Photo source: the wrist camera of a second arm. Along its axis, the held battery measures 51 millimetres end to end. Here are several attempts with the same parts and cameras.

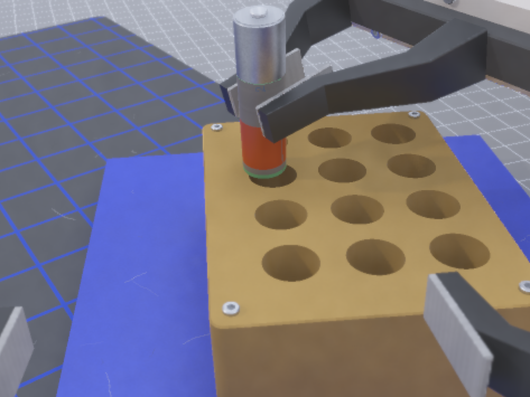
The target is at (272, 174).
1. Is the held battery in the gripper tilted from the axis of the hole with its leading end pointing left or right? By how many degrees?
Right, 1°
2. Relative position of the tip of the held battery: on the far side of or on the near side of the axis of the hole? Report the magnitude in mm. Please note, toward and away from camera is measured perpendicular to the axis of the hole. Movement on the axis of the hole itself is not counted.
Far side, 4 mm
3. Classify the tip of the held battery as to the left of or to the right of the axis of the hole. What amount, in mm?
Left, 3 mm

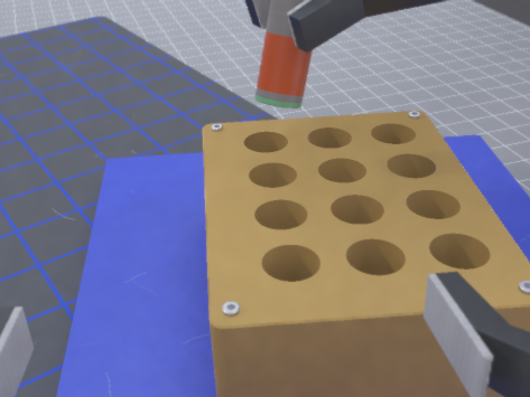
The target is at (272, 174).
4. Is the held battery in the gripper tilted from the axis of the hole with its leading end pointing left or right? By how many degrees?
Left, 10°
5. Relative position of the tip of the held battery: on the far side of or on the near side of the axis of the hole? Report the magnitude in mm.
Far side, 1 mm
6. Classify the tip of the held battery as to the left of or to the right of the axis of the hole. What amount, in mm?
Right, 2 mm

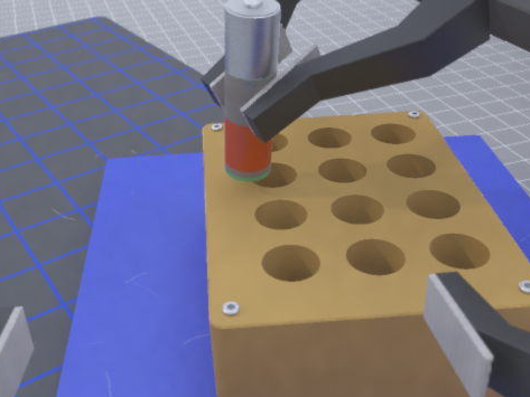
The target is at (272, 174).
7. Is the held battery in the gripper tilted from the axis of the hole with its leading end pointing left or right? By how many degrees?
Left, 3°
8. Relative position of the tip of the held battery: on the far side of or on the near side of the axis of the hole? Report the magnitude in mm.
Near side, 6 mm
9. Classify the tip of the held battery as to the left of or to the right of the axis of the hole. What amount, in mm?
Left, 8 mm

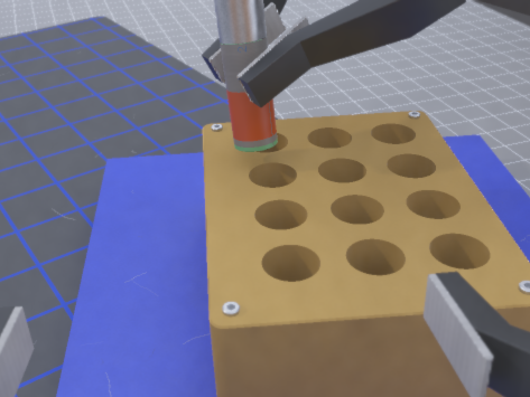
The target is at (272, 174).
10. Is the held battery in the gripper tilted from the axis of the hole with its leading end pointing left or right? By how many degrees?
Right, 6°
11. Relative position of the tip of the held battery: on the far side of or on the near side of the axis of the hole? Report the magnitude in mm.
Far side, 8 mm
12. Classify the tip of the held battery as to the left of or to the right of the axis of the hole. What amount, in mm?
Left, 5 mm

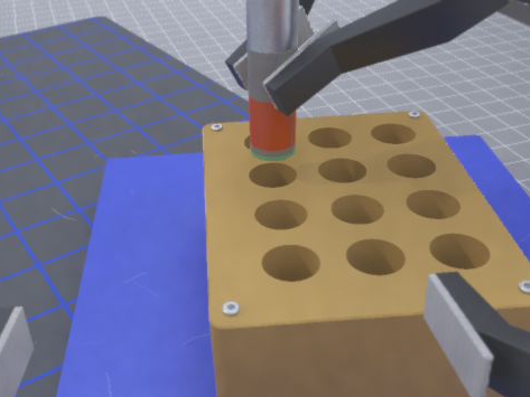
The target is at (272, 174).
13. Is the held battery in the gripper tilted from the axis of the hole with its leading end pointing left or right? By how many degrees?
0°
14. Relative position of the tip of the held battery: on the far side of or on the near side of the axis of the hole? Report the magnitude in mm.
0 mm
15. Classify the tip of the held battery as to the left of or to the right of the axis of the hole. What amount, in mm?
0 mm

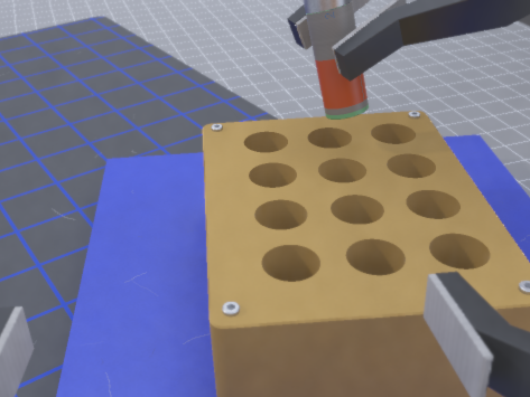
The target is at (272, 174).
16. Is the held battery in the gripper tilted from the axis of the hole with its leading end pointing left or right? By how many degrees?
Right, 14°
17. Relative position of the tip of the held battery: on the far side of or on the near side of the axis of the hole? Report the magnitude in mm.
Far side, 19 mm
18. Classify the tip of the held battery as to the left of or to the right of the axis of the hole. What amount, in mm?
Right, 23 mm

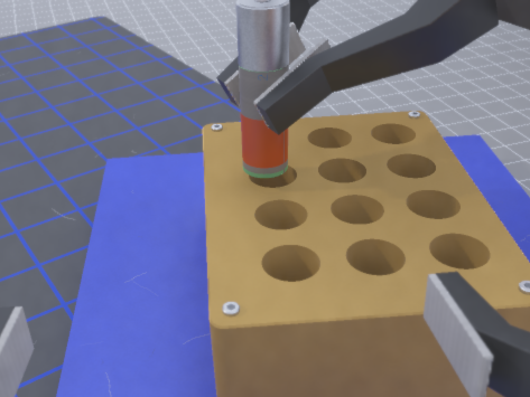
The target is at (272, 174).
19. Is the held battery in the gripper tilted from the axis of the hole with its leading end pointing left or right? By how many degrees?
0°
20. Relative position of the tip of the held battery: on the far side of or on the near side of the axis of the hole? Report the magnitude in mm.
Near side, 3 mm
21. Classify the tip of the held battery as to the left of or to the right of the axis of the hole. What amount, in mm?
Left, 2 mm

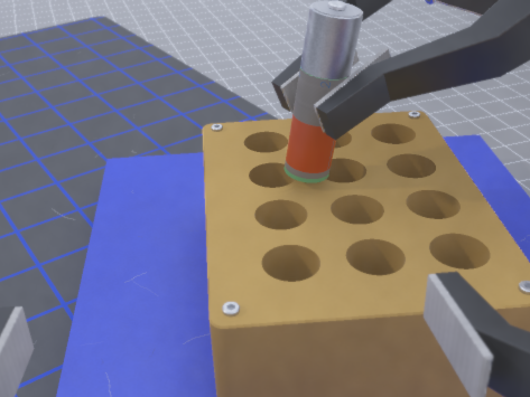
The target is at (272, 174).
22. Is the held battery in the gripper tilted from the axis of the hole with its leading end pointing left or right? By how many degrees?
Left, 7°
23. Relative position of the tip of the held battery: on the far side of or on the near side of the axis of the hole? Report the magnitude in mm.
Near side, 3 mm
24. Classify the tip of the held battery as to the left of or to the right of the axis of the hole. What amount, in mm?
Right, 11 mm
